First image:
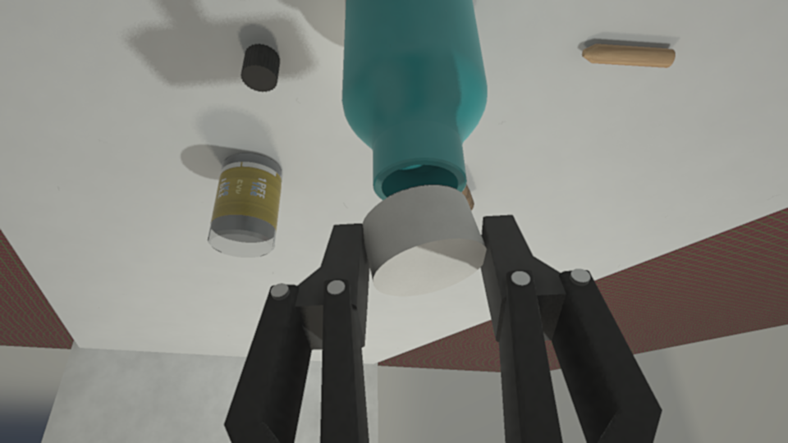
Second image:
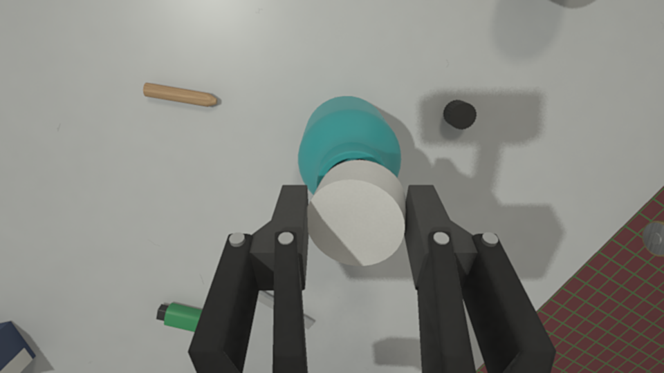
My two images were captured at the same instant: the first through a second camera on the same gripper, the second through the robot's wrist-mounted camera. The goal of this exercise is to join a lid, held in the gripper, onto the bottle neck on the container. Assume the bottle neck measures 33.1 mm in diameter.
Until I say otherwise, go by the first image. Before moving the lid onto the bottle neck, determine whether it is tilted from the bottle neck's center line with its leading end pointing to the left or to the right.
Left

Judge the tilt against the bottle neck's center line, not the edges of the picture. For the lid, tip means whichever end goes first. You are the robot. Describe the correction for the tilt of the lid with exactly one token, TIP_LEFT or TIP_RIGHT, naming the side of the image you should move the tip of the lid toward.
TIP_RIGHT

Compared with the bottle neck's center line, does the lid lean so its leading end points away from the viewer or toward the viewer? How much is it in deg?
Away, 4.1 deg

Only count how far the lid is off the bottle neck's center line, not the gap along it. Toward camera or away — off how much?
1 mm toward the camera.

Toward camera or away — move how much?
1 mm away from the camera.

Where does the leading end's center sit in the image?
(414, 219)

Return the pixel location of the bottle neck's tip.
(419, 187)

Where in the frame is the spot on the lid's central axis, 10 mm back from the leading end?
(422, 244)

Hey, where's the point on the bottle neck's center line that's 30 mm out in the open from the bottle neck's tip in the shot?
(424, 266)

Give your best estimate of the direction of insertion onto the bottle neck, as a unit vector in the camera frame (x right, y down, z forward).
[-0.03, -0.89, 0.46]

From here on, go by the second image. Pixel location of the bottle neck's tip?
(353, 186)

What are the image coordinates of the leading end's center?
(360, 201)

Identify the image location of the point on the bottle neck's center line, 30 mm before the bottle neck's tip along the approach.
(358, 216)

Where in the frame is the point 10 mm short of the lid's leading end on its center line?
(357, 212)

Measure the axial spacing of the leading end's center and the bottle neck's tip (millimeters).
13 mm

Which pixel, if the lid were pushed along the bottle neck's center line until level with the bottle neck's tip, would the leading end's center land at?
(358, 189)

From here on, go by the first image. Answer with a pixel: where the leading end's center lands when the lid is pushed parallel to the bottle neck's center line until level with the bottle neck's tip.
(413, 185)

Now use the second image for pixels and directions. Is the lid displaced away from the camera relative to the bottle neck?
Yes

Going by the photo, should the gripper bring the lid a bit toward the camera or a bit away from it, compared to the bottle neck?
A bit toward the camera, 2 mm.
